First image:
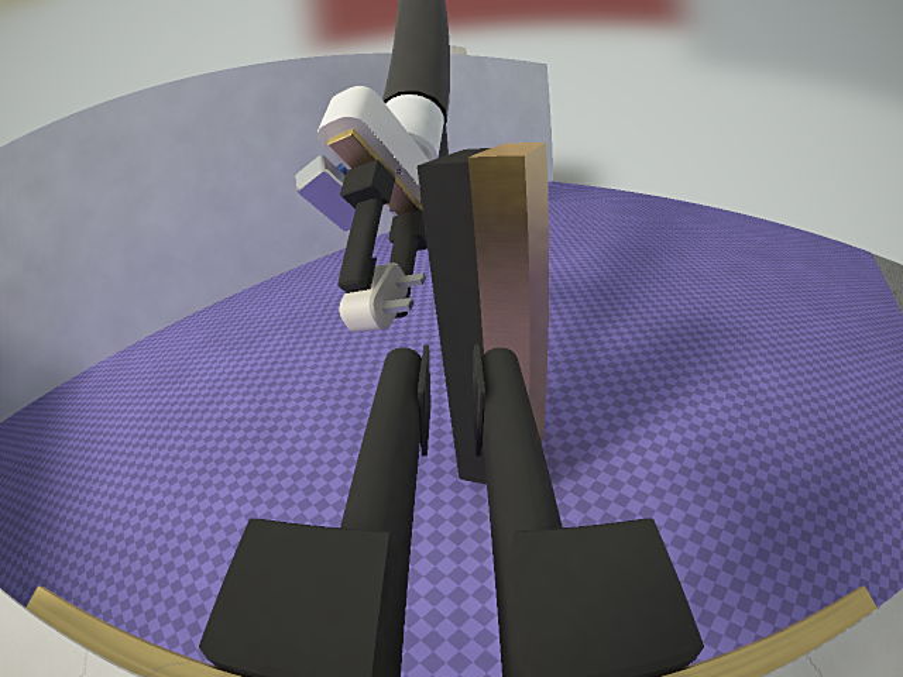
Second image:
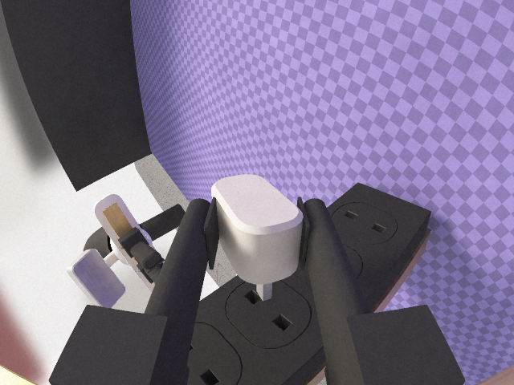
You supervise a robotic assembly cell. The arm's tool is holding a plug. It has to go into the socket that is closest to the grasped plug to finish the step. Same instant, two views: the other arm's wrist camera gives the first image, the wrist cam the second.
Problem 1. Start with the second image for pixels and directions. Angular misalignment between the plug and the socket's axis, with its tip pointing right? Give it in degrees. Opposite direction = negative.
-10.0
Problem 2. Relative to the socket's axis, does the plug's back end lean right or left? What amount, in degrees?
right, 10.0°
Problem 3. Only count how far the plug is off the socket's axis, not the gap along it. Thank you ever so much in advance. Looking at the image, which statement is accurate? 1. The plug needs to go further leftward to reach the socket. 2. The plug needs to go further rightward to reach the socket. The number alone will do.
2
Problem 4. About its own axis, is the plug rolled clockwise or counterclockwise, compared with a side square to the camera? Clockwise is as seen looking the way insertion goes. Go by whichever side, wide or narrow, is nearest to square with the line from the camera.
counterclockwise
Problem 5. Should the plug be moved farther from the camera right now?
No
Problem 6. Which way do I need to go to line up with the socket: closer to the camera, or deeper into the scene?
Closer to the camera.
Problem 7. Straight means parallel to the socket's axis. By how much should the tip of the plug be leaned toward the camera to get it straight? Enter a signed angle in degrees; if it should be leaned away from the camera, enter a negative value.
-4.6°
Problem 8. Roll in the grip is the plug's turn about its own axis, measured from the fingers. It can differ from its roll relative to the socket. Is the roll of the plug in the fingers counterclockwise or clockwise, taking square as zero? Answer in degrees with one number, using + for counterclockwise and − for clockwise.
23.9
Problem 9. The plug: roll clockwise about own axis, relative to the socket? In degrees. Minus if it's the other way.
15.6
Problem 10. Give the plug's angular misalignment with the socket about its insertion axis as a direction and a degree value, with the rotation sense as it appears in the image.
clockwise 15.6 deg
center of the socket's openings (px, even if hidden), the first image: (455, 288)
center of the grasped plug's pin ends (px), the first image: (417, 291)
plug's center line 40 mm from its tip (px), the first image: (361, 299)
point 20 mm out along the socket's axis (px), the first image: (422, 287)
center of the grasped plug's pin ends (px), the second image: (253, 279)
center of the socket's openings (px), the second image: (266, 309)
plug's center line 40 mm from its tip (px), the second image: (252, 201)
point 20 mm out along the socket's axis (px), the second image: (261, 286)
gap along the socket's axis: 20.4 mm
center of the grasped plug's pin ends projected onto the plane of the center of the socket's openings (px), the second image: (260, 303)
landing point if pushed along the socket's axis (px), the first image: (452, 292)
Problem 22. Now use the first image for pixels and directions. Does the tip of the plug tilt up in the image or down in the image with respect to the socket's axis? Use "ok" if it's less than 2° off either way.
up
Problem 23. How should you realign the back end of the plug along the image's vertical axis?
Tilt it up
